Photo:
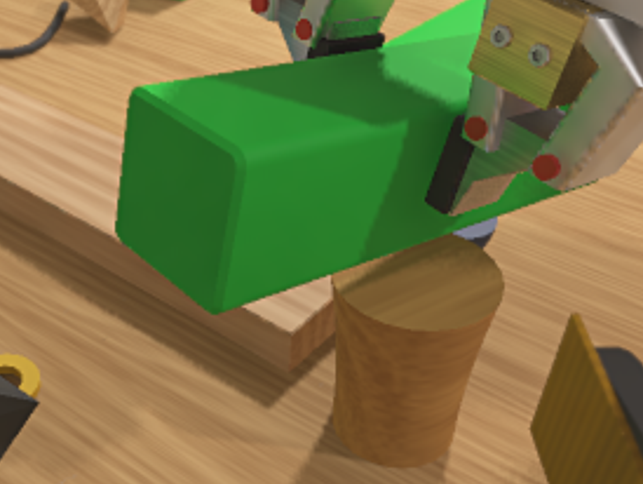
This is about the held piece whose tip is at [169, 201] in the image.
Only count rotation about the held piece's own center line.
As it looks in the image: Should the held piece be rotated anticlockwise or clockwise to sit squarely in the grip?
clockwise
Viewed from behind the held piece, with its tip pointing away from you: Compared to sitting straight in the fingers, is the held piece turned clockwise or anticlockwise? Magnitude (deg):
4 deg clockwise
